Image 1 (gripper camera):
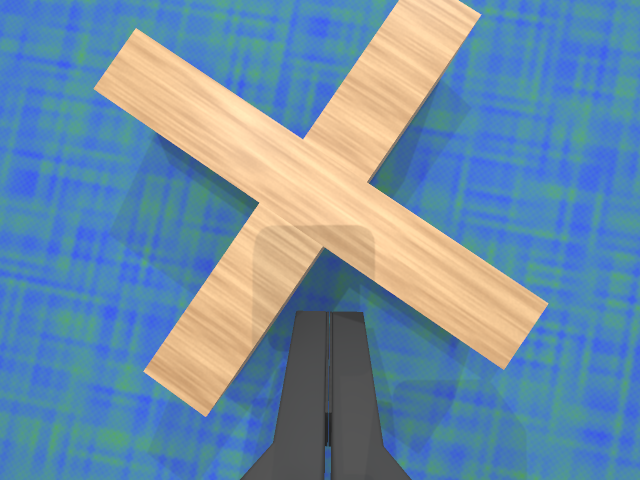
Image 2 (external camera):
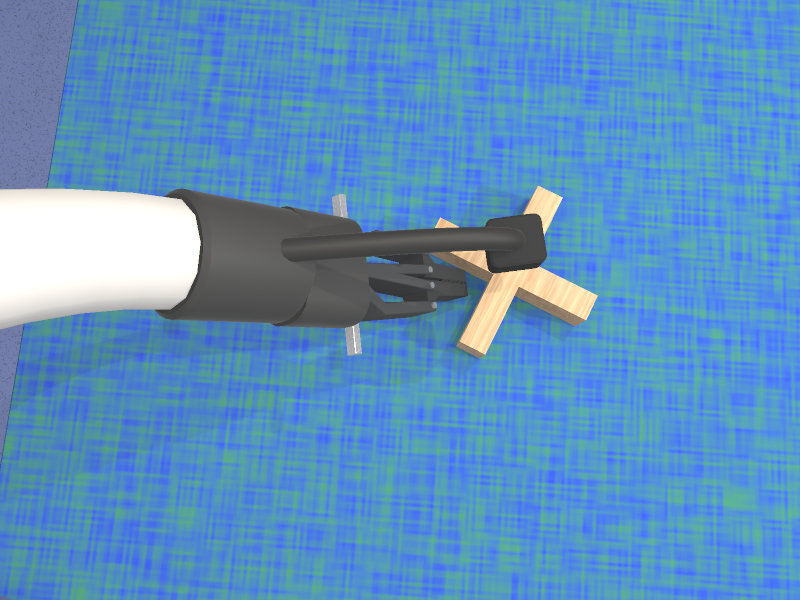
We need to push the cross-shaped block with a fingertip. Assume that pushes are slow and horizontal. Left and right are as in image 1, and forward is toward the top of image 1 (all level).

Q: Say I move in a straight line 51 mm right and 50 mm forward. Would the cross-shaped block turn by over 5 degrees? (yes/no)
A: yes
